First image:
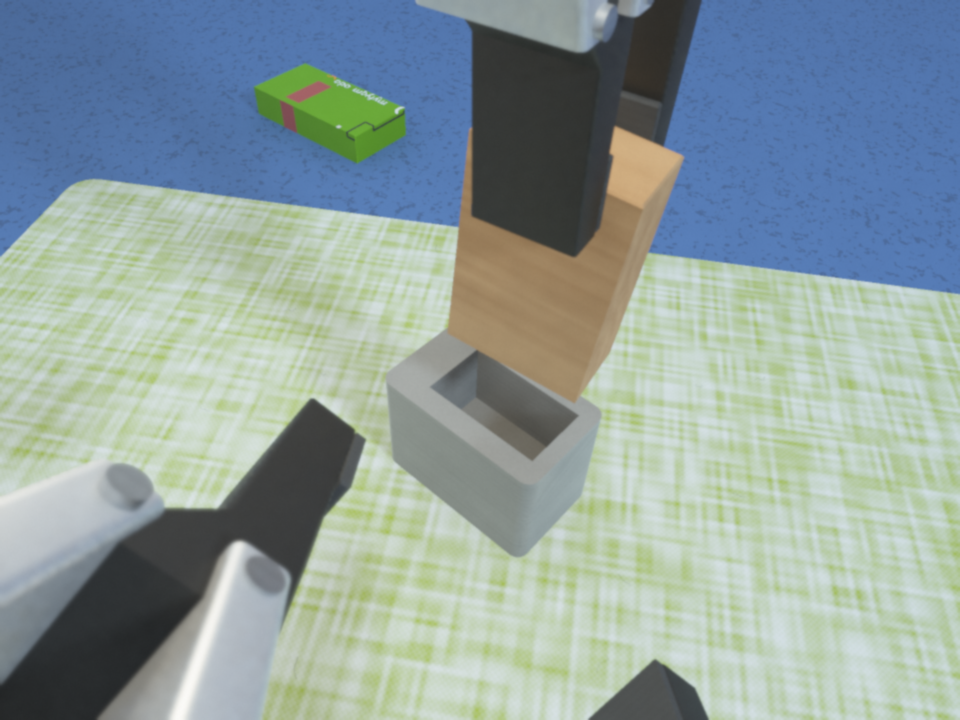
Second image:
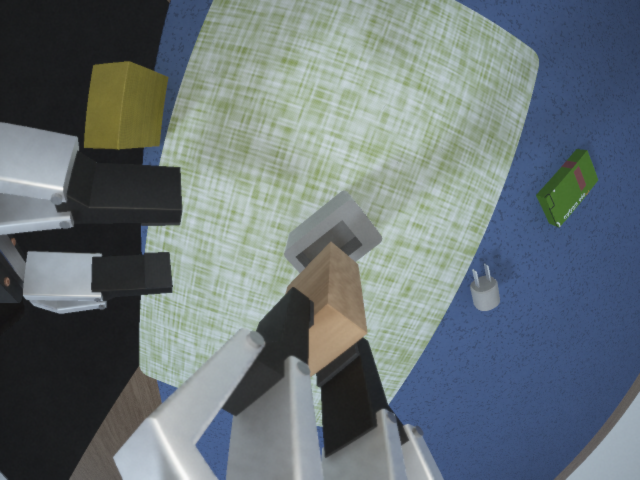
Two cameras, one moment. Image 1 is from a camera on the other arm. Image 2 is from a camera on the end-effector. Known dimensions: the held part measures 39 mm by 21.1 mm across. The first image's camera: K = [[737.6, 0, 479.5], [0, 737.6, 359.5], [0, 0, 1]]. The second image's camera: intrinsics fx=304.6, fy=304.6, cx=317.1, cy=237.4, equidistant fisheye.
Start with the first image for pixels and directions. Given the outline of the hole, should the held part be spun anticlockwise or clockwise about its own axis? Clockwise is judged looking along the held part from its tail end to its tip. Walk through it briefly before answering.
Across its tip, its midline runs from (469, 312) to (590, 377)
Matched to the hole, that would run from (476, 306) to (584, 384)
So it's rolled about 10° anticlockwise
=> clockwise
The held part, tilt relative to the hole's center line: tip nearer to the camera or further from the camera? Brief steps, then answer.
If it were straight, the held part would be seen about 44° from end-on
It's seen about 41° from end-on
Its tail end leans 44 - 41 = 3° nearer to the camera, so its tip points further from the camera
=> further
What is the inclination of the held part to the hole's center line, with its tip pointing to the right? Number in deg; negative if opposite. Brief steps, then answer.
Tip at (528, 344)
30 mm back along its center line: (548, 263)
If it were straight, that would be at (539, 257)
The difference has a component of 9.4 px to the right
At about 4.19 px/mm, that's 9.4 / 4.19 = 2.2 mm
Its tail end leans asin(2.2 / 30) = 4° that way, so its tip points to the left
=> -4
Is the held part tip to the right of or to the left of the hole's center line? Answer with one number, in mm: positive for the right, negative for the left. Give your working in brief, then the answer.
Tip at (528, 344), hole at (503, 401)
Gap along the axis ≈ 30.3 mm
Pushed straight in, it lands at (520, 414)
Its miss has a component of 18.0 px to the right
Scale that way ≈ 3.31 px/mm
Offset = 18.0 / 3.31 = 5.4 mm
=> 5.4
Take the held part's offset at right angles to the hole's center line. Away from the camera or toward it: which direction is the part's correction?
Away from the camera.
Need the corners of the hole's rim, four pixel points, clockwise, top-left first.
(429, 387), (478, 348), (579, 415), (532, 461)
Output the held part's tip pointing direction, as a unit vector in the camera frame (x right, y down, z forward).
[-0.10, 0.63, 0.77]
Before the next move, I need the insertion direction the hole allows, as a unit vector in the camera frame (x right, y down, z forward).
[-0.04, 0.68, 0.73]
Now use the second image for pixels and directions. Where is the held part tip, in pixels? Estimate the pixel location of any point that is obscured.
(322, 275)
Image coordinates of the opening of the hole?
(329, 251)
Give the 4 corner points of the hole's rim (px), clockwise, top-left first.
(295, 256), (342, 219), (362, 245), (316, 280)
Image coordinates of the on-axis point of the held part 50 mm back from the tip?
(316, 327)
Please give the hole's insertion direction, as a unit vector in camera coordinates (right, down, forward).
[-0.02, -0.30, 0.95]
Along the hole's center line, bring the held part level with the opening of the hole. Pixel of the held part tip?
(320, 256)
